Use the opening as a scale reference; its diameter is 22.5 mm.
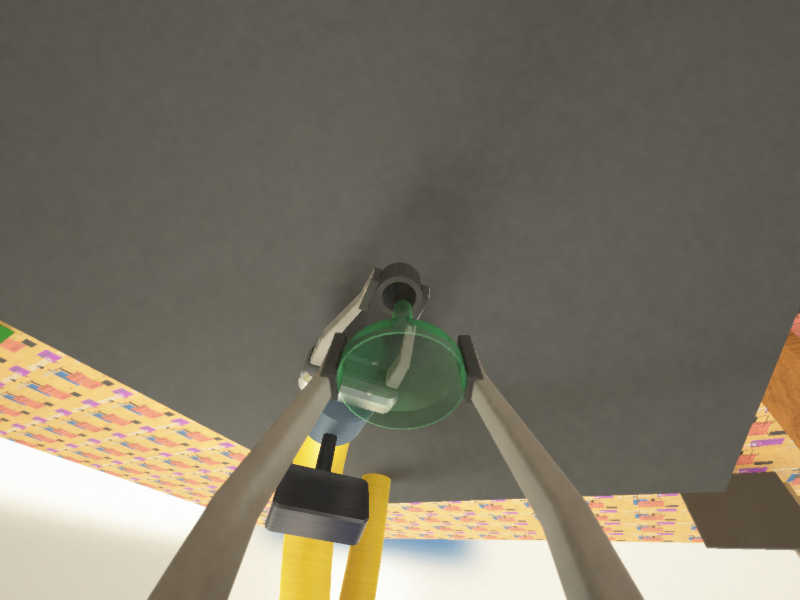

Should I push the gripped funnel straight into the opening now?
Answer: Yes. It's lined up and straight, so guide it straight in.
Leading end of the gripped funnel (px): [402, 307]
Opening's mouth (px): [399, 297]
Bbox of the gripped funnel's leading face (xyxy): [394, 300, 411, 314]
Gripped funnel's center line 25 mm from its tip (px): [402, 330]
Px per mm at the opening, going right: 1.5
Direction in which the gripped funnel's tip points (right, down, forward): [0.02, -0.48, 0.88]
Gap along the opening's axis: 15.9 mm
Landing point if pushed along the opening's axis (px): [402, 295]
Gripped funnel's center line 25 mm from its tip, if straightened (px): [402, 330]
